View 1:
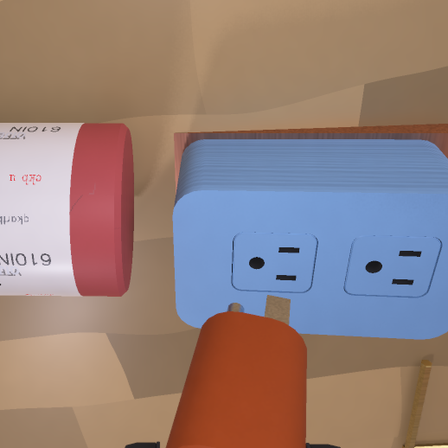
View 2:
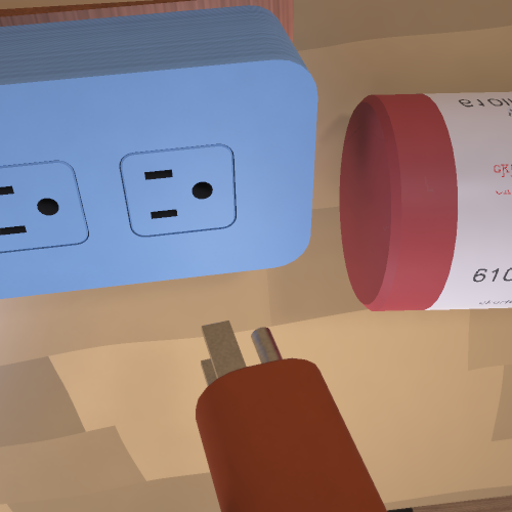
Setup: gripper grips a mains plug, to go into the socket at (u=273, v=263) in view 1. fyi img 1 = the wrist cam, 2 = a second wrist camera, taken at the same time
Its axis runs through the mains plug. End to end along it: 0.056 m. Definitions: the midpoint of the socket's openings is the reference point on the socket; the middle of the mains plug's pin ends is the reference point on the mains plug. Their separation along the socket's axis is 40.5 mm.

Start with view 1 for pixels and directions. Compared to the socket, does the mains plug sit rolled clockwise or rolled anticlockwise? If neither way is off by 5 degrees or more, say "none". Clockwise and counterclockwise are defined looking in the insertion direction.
none
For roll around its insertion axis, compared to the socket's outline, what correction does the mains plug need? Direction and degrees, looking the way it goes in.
Counterclockwise 4°
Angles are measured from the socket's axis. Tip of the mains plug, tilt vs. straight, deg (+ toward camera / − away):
-7°
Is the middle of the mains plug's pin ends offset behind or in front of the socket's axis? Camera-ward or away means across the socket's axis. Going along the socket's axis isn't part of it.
In front
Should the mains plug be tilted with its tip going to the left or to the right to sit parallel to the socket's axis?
Left
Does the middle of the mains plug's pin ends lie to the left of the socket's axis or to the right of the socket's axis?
Left
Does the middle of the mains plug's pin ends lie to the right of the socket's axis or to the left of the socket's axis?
Left
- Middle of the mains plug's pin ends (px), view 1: (256, 312)
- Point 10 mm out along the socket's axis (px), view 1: (275, 281)
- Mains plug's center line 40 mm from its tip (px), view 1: (238, 429)
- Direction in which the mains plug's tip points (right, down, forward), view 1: [0.28, -0.41, 0.87]
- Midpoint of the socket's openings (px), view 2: (180, 192)
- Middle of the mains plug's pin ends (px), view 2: (235, 337)
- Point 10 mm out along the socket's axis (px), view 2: (182, 214)
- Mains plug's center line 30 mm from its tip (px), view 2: (280, 458)
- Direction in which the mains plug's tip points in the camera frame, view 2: [-0.27, -0.65, 0.71]
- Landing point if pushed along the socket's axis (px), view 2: (216, 230)
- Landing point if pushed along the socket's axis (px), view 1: (249, 231)
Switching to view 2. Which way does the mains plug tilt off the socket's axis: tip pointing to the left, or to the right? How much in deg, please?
Left, 9 degrees
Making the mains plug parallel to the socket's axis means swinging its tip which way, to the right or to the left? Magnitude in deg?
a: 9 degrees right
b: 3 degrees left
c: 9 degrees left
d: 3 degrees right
a
